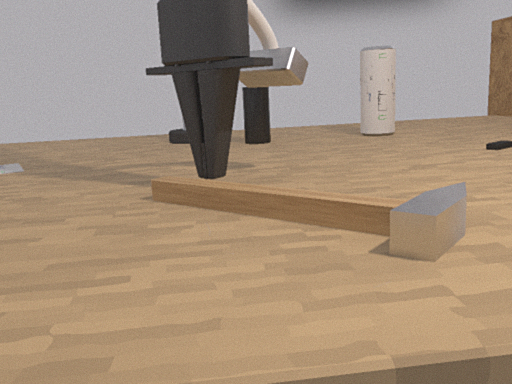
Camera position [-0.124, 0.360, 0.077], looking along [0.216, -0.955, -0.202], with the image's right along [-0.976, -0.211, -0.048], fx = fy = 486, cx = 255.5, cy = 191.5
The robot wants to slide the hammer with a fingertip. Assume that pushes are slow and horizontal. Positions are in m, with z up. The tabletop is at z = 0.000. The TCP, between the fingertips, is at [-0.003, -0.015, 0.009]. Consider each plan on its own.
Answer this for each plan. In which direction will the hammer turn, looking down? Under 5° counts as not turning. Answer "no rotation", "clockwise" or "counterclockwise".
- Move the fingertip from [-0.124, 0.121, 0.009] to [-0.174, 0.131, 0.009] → counterclockwise
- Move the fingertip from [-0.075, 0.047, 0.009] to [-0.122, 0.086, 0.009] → counterclockwise
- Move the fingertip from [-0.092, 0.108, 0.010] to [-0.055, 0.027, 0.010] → clockwise
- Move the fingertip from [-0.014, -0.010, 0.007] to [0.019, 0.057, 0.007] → counterclockwise
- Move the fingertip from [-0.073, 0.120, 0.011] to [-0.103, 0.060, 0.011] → clockwise
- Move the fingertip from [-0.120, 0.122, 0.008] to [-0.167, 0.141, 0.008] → counterclockwise
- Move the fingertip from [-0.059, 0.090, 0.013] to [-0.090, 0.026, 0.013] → clockwise
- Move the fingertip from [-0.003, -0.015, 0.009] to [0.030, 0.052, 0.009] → counterclockwise
